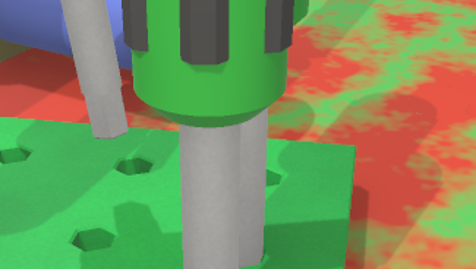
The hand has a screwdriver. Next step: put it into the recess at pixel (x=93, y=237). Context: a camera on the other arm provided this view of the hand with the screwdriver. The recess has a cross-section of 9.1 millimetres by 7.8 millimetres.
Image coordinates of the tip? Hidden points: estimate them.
(111, 132)

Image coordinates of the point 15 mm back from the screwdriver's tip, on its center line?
(96, 64)

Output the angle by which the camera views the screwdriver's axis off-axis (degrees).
66

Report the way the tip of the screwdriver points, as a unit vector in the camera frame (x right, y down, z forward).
[0.14, 0.84, 0.53]

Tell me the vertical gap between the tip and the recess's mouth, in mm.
14

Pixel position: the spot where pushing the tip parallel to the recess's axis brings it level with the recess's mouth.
(115, 191)

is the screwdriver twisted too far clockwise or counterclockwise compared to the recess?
counterclockwise

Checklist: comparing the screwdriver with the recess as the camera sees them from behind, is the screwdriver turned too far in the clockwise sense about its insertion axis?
No

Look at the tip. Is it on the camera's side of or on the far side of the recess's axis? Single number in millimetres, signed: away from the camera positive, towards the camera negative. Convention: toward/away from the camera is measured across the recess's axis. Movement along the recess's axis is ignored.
17

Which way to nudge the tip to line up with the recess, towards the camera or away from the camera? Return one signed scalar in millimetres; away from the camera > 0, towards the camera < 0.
-17

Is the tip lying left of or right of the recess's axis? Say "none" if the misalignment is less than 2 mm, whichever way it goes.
Right

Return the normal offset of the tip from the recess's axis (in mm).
18
